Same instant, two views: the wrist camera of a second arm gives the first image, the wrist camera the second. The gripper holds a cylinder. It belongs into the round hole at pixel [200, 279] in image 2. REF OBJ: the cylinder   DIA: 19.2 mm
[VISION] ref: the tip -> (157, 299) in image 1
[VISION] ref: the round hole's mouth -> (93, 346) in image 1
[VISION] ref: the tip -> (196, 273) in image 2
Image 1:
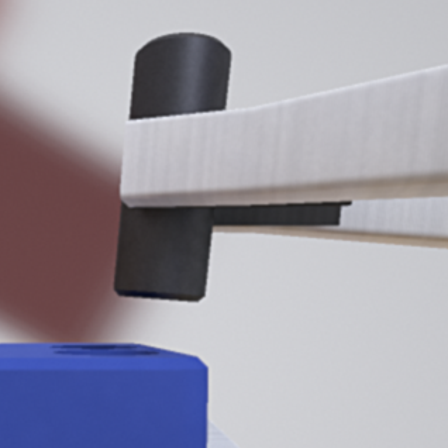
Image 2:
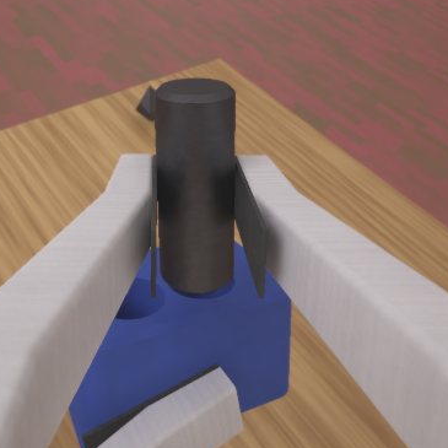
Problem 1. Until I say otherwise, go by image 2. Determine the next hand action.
Swing the cylinder's tail end 5.3° to the far side, pivoting on its tip. Move the cylinder 1.1 mm right and 15.1 mm to the far side. Then guide it straight in.
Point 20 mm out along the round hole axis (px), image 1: (93, 258)
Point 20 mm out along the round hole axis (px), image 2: (200, 214)
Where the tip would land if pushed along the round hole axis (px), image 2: (196, 310)
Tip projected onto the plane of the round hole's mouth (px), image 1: (157, 348)
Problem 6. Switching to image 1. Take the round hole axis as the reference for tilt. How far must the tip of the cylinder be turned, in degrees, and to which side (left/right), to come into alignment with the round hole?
4.9 degrees, right
